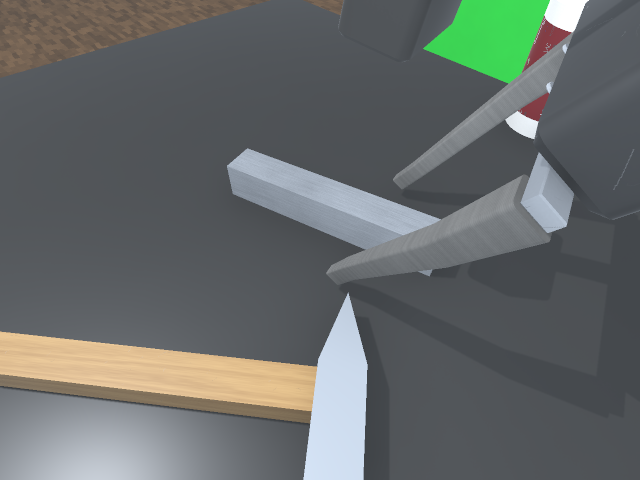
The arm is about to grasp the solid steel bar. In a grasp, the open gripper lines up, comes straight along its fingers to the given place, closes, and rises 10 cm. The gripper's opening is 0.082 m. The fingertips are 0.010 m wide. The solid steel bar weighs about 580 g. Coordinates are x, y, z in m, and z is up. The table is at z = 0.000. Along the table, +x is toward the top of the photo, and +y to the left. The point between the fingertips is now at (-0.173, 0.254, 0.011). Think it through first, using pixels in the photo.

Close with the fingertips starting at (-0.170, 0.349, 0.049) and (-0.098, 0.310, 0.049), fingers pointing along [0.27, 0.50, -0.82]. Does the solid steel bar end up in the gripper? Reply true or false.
Open fingertips: (200, 169) and (281, 100)
Their height above the table: 0.049 m
Way in: clear.
Between the pads: nothing. They close 0.027 m short of it.
Answer: false
